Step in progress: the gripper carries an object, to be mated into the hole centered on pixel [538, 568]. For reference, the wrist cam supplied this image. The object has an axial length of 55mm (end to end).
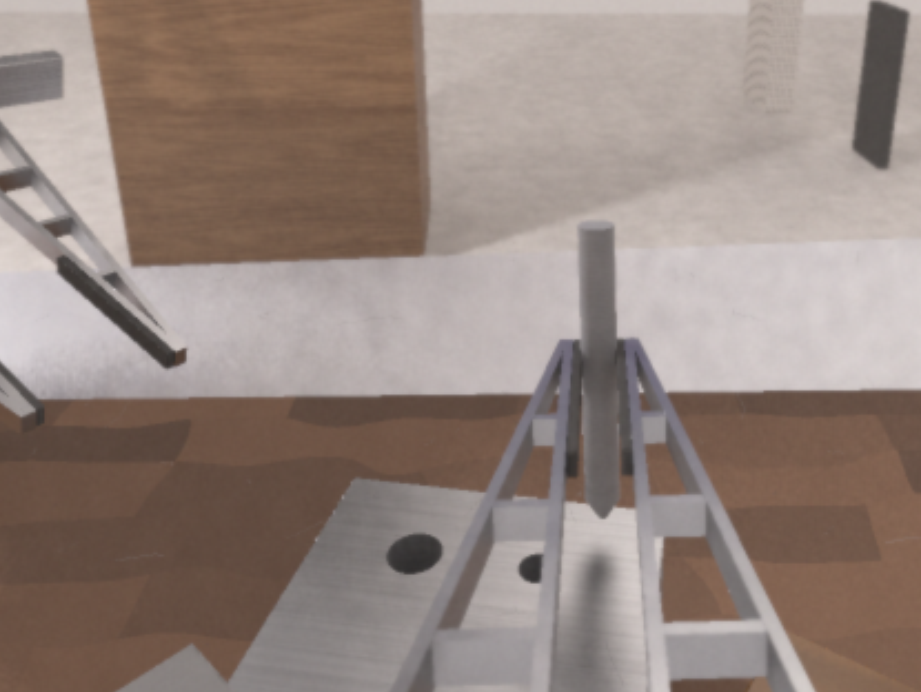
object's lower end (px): [602, 516]
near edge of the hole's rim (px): [537, 583]
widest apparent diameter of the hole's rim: 40 px
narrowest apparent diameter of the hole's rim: 30 px
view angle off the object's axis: 57.5 deg
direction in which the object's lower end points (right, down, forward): [0.02, 0.98, 0.20]
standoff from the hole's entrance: 4.2 mm
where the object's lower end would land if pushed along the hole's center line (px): [602, 534]
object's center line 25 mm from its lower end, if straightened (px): [606, 399]

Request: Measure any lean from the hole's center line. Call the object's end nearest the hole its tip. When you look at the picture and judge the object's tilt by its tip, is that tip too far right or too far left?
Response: The tip is too far right.

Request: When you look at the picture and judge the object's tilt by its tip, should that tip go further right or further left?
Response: The tip should go further left.

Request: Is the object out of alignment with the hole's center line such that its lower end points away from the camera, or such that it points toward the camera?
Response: toward

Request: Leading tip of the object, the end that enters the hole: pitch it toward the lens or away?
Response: Away

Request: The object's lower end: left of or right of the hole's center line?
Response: right

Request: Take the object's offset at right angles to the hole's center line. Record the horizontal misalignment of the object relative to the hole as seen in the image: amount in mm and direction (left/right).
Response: 11.5 mm right

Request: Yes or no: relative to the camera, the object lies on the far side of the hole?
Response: Yes

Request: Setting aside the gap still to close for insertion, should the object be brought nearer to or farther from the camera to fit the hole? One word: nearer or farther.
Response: nearer
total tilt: 8.5 deg
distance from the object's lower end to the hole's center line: 14.1 mm
